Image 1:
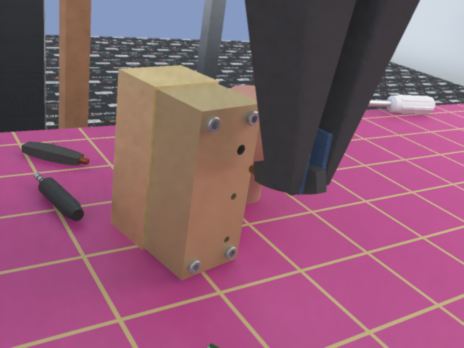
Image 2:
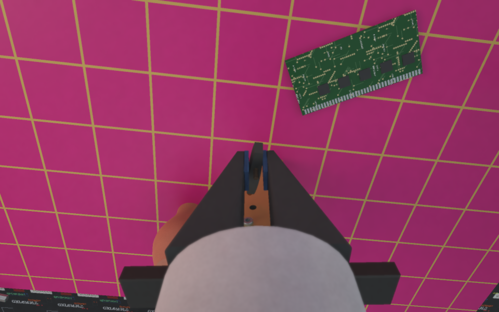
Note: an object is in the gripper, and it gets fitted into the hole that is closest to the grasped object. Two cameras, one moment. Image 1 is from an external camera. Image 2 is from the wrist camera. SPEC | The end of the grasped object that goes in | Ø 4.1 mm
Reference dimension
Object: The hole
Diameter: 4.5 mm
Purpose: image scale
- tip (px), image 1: [251, 169]
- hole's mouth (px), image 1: [241, 149]
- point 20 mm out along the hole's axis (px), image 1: [276, 168]
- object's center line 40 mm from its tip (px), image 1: [317, 181]
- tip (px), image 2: [249, 193]
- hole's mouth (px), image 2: [252, 207]
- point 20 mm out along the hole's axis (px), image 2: [250, 180]
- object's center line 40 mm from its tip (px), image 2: [258, 150]
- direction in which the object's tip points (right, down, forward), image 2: [-0.12, 0.66, 0.74]
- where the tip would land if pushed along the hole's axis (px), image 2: [250, 201]
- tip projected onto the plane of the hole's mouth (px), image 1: [241, 163]

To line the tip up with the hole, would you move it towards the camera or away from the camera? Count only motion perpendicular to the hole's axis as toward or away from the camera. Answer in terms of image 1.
towards

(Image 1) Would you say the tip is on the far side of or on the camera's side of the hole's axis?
far side

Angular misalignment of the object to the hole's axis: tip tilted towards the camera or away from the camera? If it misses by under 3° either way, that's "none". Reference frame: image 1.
away

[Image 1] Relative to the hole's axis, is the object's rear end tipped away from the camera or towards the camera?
towards

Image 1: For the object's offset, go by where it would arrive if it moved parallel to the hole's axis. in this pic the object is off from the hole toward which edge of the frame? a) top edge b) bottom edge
b

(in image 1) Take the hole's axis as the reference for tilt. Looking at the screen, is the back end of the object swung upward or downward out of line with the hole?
upward

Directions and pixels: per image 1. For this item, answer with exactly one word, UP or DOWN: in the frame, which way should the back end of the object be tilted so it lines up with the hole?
DOWN

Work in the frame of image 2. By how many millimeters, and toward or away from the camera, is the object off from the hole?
6.6 mm away from the camera.

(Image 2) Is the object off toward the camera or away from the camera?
away from the camera
